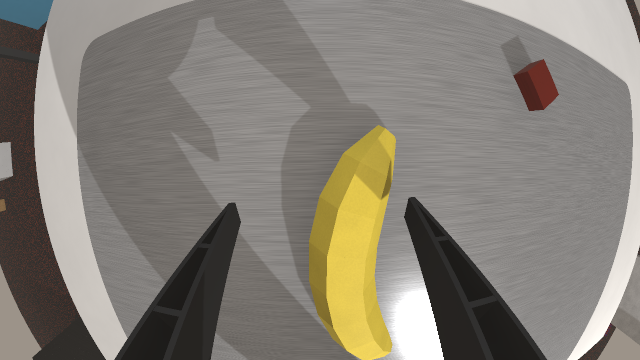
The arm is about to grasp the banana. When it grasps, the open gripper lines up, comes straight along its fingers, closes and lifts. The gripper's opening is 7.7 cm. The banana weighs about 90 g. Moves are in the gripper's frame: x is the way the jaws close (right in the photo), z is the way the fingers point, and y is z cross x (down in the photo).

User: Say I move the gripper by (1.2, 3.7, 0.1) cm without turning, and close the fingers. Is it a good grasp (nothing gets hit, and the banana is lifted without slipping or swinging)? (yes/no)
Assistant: yes

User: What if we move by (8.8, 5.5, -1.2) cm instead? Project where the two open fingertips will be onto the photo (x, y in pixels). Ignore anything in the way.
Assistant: (410, 290) and (507, 269)

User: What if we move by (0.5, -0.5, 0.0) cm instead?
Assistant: (245, 203) and (417, 197)

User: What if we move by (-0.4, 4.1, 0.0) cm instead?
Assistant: (248, 266) and (384, 263)

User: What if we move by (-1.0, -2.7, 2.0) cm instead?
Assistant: (218, 140) and (381, 134)

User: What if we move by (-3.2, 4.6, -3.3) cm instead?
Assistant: (192, 315) and (338, 324)
